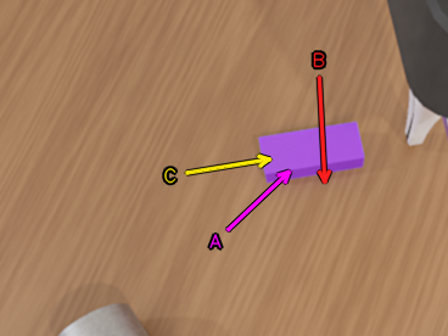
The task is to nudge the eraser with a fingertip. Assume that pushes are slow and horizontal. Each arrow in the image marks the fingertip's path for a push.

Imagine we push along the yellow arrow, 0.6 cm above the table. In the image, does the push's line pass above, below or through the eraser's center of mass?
Through it

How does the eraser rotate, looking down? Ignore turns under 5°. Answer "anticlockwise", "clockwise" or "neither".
neither
